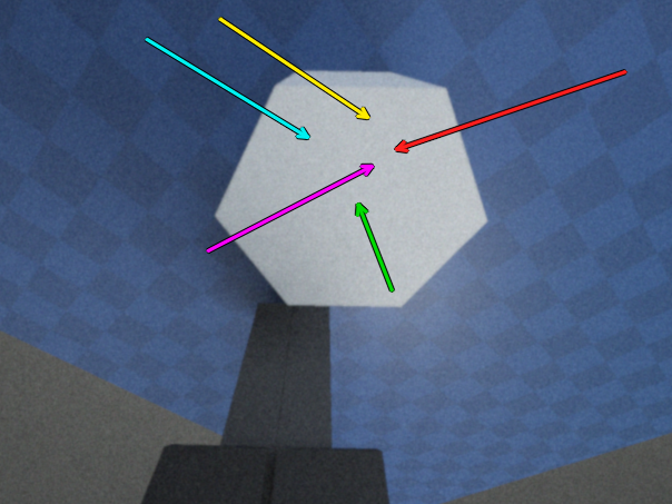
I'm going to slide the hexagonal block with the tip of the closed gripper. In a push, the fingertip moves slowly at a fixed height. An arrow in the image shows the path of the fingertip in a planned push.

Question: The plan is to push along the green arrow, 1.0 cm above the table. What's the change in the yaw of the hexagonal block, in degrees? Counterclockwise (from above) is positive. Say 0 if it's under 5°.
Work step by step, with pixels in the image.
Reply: The push goes from (391, 290) to (358, 204).
In the image, it goes mostly up.
The center of mass is at (344, 176). Projected to the push's height, it's at (342, 161).
The push's line passes through the center of mass.
Pushing up, through the center of mass, slides it with almost no turn.
Answer: 0
